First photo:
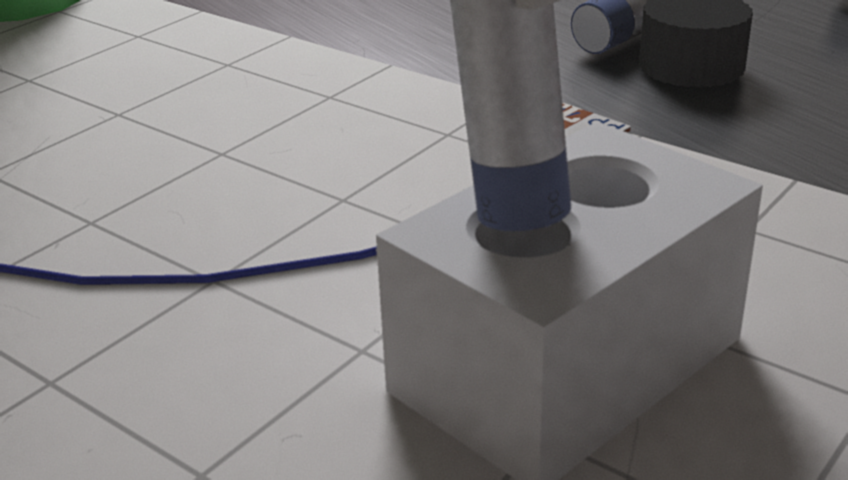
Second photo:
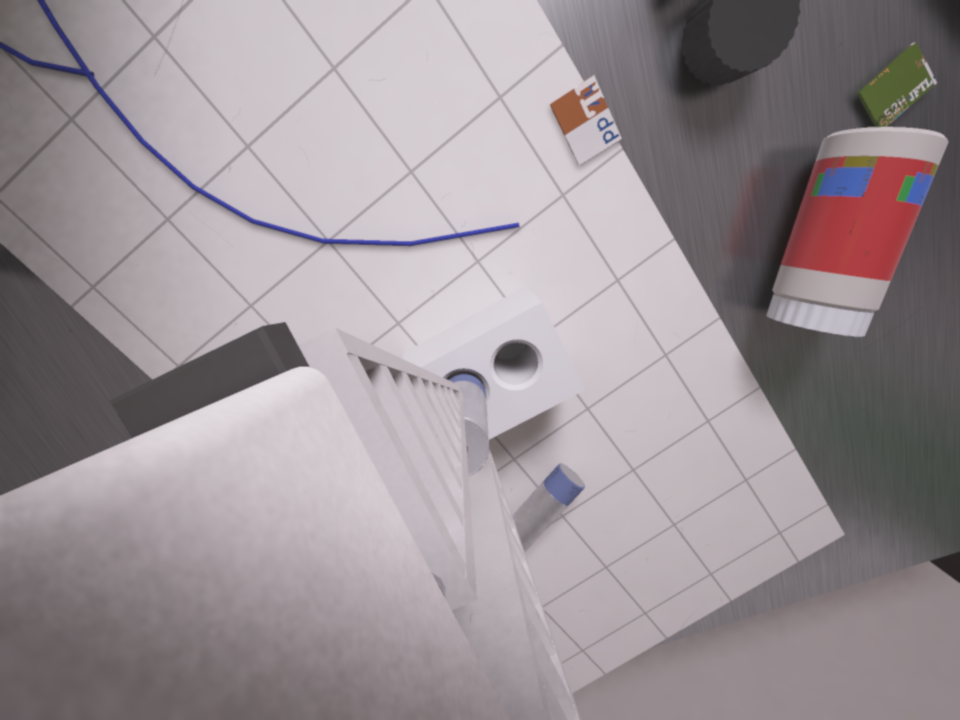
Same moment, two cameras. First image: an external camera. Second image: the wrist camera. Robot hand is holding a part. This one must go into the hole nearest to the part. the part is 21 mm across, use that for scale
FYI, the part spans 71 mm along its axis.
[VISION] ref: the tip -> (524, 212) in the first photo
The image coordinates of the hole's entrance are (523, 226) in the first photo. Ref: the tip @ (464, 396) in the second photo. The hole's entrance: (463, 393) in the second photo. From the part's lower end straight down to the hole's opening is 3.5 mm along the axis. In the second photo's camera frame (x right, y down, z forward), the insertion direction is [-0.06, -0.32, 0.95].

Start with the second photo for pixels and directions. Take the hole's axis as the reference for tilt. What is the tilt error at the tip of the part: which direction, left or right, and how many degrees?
Right, 3°
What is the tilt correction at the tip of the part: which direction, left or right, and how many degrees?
Left, 3°
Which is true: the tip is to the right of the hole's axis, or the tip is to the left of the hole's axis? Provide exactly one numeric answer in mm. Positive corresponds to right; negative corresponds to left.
0.2
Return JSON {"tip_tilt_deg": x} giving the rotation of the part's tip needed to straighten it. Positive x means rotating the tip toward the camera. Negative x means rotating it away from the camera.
{"tip_tilt_deg": 10}
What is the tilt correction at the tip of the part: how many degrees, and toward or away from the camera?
10° toward the camera
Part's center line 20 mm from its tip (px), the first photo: (515, 127)
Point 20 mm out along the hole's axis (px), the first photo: (524, 146)
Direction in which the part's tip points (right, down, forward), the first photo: [0.14, 0.91, 0.40]
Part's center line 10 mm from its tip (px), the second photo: (463, 401)
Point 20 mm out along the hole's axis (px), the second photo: (464, 410)
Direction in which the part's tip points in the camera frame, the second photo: [0.00, -0.16, 0.99]
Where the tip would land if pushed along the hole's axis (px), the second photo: (463, 393)
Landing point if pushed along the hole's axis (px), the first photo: (524, 226)
